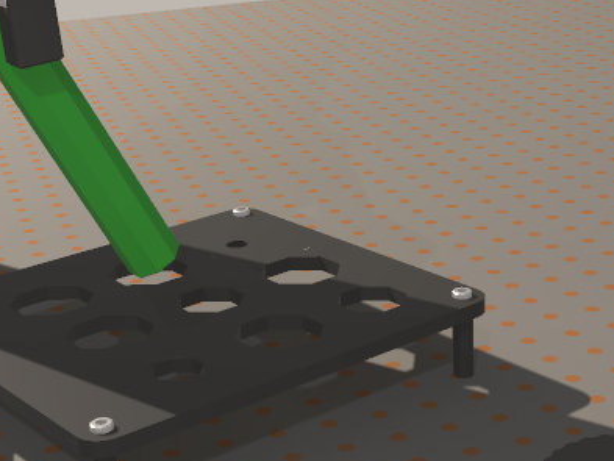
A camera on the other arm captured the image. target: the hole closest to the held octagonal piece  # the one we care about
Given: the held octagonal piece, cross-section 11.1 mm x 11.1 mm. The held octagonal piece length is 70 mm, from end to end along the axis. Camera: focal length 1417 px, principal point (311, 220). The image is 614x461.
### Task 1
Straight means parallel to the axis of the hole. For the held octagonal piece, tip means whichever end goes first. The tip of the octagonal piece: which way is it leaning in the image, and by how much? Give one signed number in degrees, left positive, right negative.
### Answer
-24.3°
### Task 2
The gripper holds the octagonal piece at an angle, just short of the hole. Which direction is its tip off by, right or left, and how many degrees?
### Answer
Right, 24.3 degrees
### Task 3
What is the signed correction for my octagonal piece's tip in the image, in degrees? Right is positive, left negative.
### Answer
-24.3°
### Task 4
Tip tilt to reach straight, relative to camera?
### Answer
12.1° toward the camera.
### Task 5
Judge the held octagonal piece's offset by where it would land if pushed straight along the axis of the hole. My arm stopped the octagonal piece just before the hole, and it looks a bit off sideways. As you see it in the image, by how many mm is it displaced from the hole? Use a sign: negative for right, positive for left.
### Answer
+2.3 mm
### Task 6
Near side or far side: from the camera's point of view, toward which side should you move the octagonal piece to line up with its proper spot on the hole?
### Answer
Near side
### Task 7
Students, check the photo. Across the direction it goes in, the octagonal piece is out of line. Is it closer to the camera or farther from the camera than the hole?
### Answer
Farther
